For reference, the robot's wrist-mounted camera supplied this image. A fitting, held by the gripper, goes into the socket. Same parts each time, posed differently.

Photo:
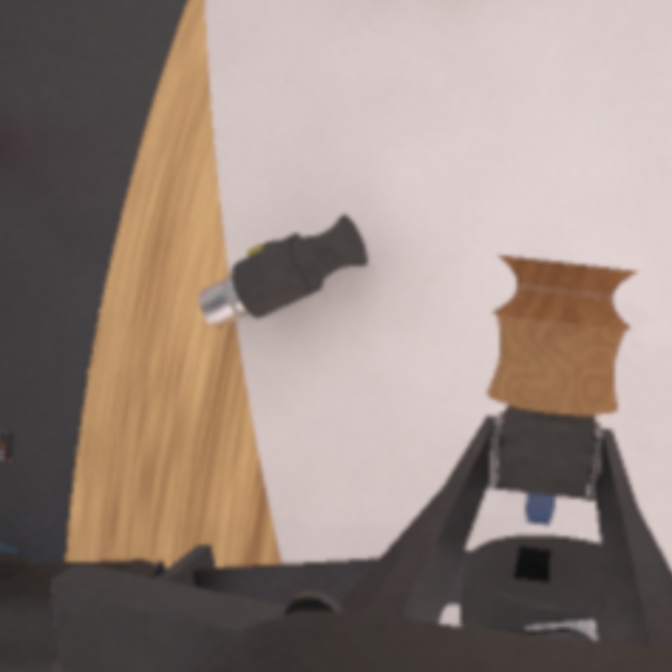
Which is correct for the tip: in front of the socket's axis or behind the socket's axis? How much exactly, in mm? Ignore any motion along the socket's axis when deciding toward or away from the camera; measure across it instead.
0.0 mm

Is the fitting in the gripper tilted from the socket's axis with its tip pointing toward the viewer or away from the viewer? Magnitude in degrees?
0°

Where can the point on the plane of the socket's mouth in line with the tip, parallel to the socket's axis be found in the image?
(533, 563)

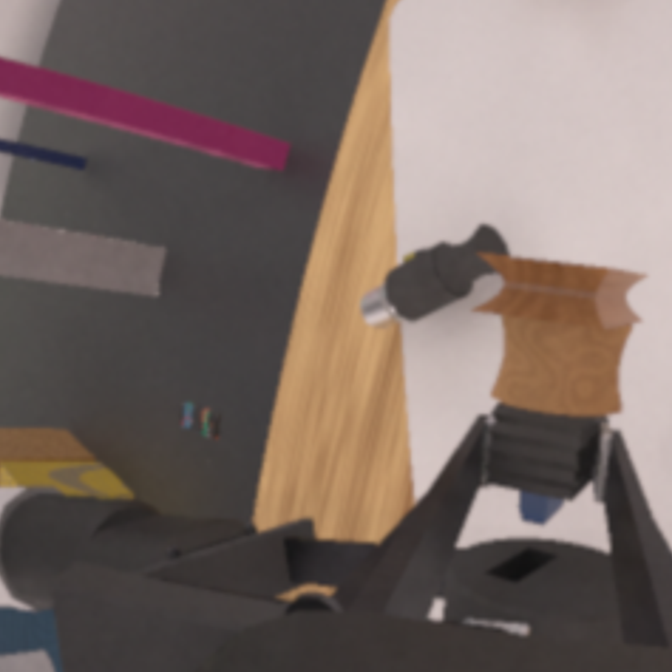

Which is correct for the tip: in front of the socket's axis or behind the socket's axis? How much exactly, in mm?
behind, 6.3 mm

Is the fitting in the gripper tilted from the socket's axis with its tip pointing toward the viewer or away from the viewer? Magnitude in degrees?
0°

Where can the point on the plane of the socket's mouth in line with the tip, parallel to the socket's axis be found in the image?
(537, 556)

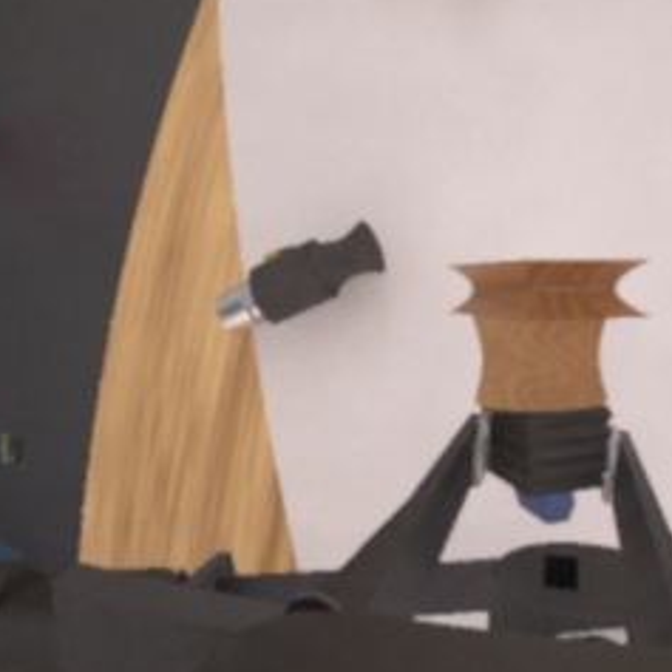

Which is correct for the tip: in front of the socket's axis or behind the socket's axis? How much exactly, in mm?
in front, 1.3 mm

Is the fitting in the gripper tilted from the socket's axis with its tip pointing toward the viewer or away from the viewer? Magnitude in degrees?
0°

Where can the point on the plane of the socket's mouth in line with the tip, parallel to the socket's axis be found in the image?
(536, 570)

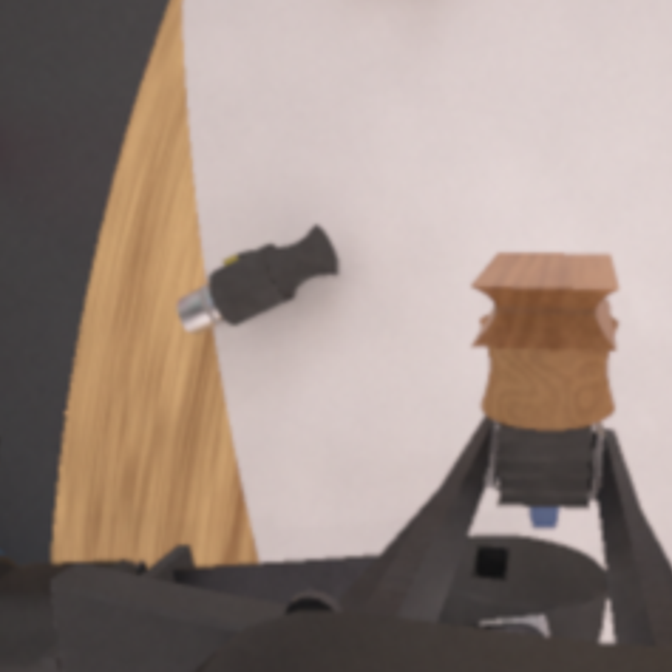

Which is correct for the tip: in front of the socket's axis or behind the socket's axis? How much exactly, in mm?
in front, 8.1 mm

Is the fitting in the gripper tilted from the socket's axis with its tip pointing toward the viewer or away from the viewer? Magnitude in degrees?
away, 9°

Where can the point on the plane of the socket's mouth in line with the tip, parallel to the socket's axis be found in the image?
(538, 579)

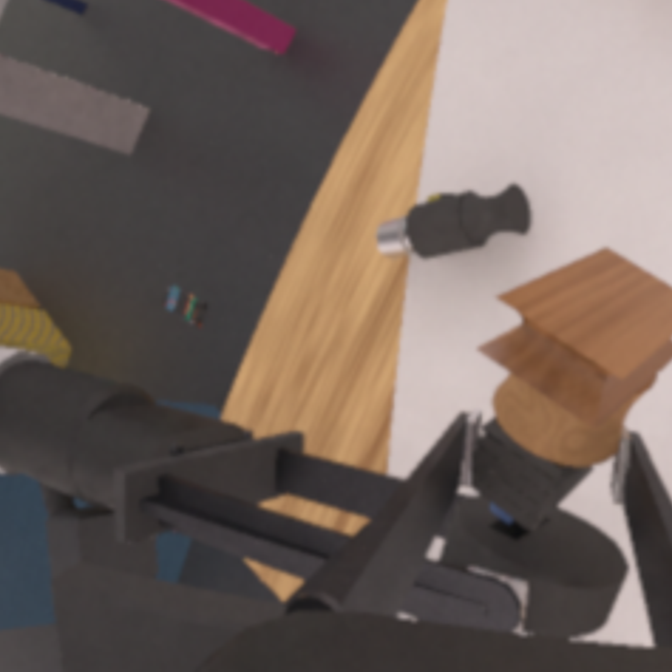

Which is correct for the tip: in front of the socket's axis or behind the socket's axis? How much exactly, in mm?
in front, 9.1 mm

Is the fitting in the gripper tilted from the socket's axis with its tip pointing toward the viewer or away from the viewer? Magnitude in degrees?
away, 20°

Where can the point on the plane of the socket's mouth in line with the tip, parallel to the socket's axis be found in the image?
(506, 532)

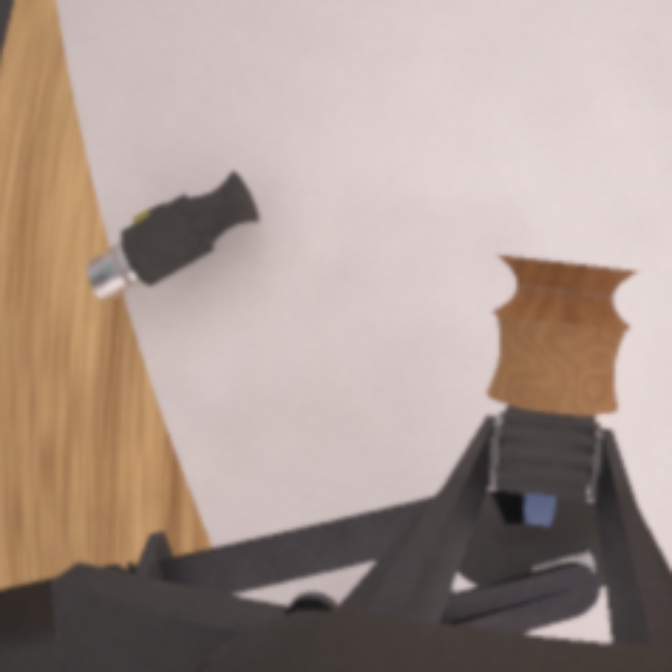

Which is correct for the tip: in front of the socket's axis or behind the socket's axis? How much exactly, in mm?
in front, 21.6 mm

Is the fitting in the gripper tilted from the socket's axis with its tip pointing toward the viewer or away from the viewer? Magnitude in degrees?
toward, 8°

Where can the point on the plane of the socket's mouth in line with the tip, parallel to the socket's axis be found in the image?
(537, 543)

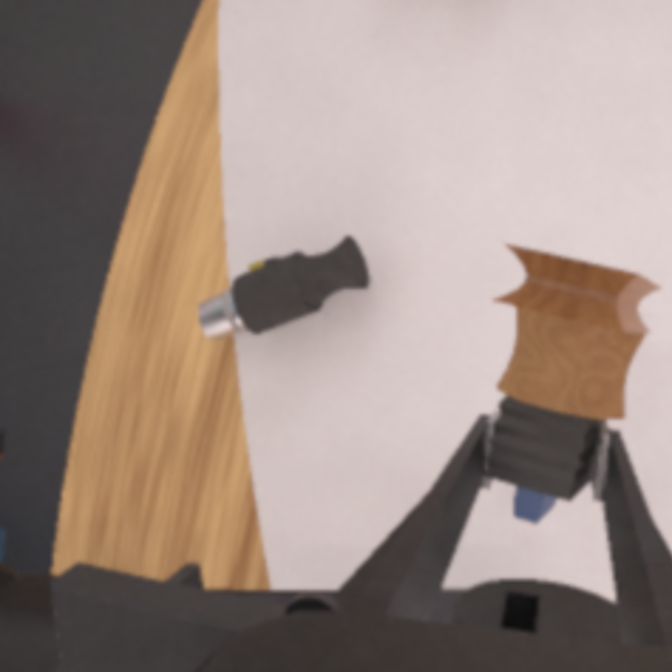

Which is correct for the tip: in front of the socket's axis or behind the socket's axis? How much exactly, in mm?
behind, 2.2 mm

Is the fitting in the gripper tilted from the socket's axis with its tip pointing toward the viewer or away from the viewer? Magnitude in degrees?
toward, 1°

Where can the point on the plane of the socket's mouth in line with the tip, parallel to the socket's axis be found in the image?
(517, 607)

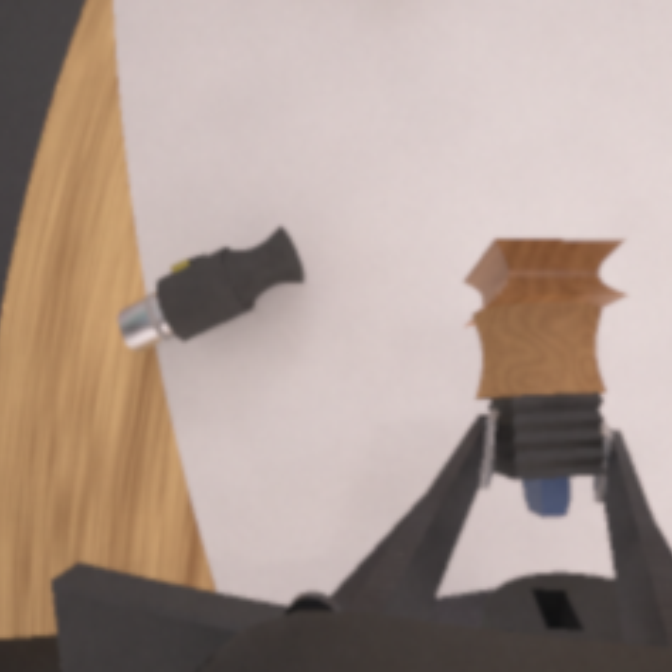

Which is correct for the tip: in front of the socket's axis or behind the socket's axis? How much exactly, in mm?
behind, 6.9 mm

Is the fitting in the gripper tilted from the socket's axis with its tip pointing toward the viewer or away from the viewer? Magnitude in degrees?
toward, 10°

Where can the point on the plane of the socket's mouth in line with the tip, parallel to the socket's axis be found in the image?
(537, 594)
